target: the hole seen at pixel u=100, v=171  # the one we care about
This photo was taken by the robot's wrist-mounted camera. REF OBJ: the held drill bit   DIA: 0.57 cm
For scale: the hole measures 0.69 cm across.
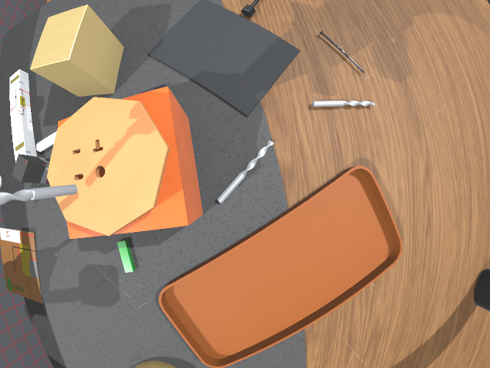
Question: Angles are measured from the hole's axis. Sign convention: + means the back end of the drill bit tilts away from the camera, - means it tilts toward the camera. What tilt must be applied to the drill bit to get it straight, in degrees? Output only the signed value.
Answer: -9
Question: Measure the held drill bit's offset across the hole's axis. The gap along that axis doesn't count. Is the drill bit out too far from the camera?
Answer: Yes
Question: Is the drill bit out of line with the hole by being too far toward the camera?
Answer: No
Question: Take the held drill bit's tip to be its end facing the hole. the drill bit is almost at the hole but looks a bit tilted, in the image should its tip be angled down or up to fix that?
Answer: its tip should be angled down.
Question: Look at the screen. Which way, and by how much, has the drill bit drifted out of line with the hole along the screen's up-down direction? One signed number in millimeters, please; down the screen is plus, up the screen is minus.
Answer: +11.2 mm
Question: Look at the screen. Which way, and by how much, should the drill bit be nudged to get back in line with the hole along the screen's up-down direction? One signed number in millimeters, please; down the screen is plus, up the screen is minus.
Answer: -11.2 mm
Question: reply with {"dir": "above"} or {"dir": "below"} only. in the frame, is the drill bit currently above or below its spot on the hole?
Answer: {"dir": "below"}
